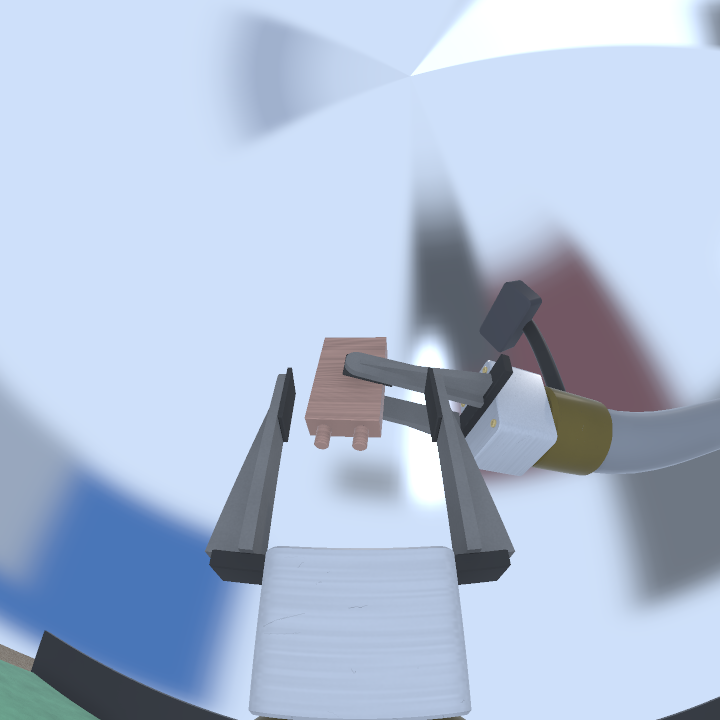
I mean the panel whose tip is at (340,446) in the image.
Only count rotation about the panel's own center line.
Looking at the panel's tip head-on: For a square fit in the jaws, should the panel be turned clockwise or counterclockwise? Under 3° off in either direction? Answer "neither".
Clockwise
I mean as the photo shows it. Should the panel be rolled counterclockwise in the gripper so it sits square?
No
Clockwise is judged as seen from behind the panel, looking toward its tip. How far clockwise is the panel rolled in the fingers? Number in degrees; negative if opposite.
19
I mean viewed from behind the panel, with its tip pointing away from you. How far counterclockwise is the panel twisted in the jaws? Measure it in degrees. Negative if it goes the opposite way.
-19
